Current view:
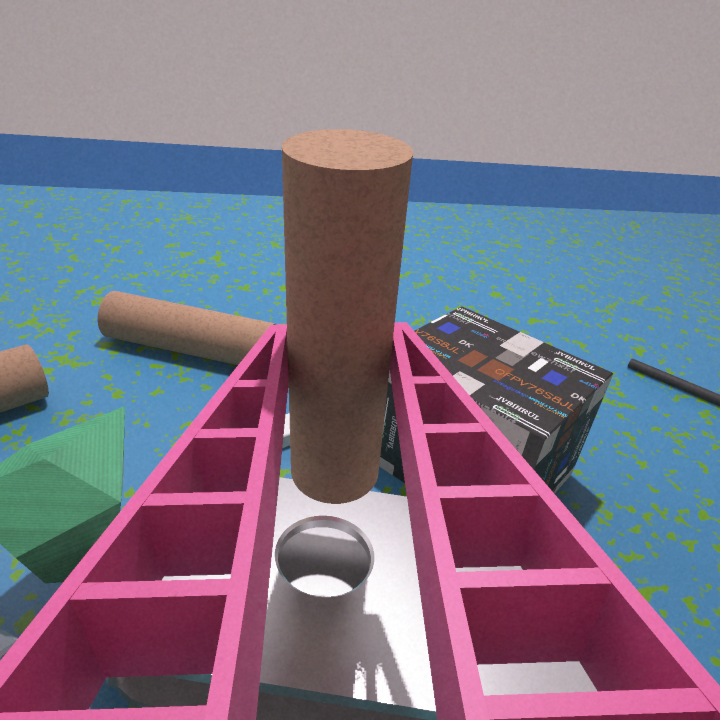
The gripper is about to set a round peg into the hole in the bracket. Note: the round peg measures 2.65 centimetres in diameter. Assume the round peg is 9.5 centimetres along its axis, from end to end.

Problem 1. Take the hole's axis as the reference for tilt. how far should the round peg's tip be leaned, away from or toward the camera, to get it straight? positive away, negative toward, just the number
-5°
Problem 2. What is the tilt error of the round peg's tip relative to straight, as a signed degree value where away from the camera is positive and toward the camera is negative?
+5°
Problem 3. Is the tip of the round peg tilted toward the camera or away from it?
away
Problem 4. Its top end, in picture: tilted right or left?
left
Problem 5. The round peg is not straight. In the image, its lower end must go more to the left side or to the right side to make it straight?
left
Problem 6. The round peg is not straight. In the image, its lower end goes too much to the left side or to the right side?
right
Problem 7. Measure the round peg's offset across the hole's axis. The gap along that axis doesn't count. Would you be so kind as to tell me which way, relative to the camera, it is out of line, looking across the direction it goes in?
Away from the camera
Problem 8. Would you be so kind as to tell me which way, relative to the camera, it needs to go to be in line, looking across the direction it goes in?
Toward the camera
